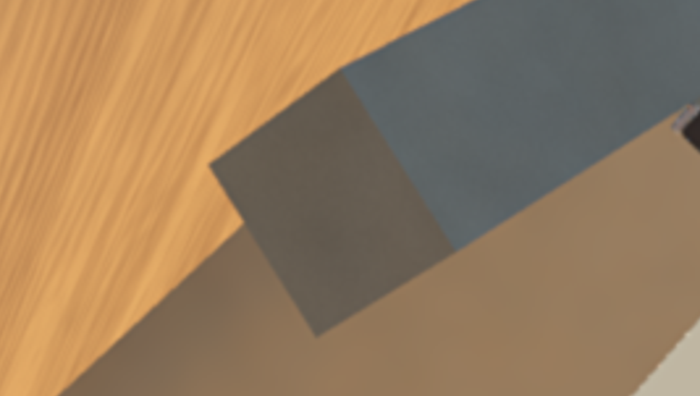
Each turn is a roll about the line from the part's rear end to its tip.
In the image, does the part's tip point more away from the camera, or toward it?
Toward
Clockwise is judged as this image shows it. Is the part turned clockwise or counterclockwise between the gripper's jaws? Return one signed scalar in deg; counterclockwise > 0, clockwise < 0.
-17
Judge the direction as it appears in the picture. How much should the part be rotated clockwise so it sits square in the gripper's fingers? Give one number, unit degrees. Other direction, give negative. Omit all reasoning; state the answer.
-17
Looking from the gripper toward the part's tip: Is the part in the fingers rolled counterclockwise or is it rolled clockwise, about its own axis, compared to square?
Counterclockwise
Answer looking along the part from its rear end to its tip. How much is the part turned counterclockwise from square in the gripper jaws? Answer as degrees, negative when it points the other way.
+17
